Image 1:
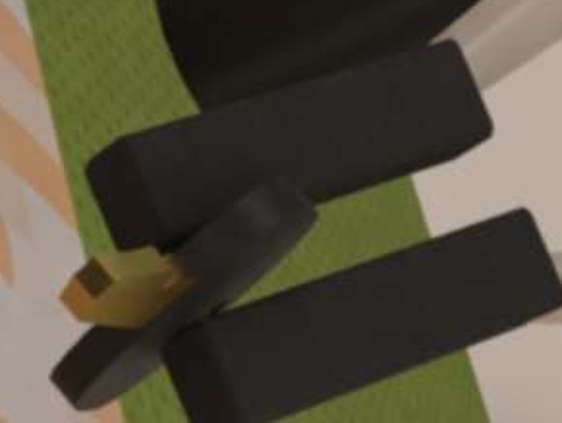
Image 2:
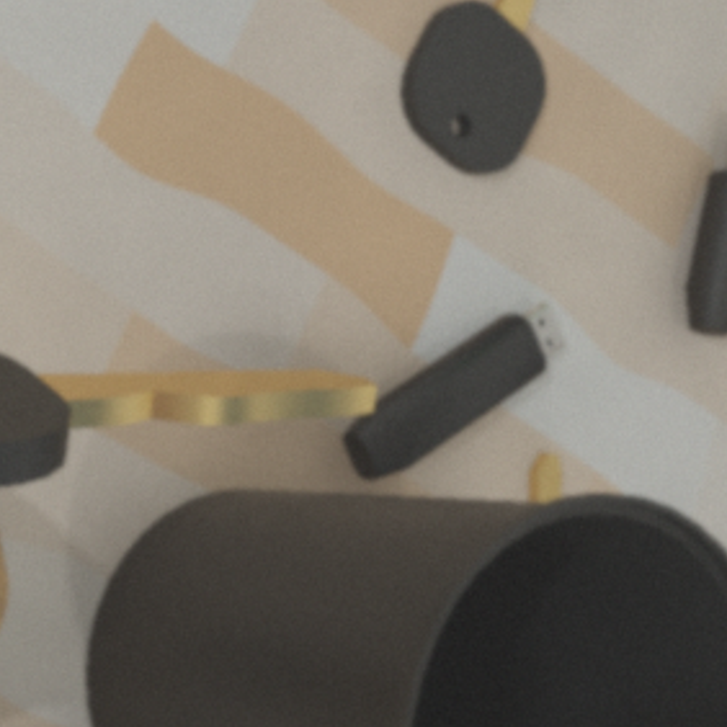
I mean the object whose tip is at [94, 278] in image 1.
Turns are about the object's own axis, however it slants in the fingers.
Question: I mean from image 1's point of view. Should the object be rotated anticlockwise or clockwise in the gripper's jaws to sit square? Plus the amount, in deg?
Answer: 18° clockwise
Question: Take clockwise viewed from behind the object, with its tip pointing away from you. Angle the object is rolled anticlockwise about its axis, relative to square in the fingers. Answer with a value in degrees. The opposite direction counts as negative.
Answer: -18
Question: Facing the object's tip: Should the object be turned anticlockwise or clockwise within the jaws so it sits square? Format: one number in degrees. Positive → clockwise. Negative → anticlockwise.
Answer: +18
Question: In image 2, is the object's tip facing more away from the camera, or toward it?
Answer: Away
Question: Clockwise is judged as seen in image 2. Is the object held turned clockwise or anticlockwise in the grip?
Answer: Clockwise
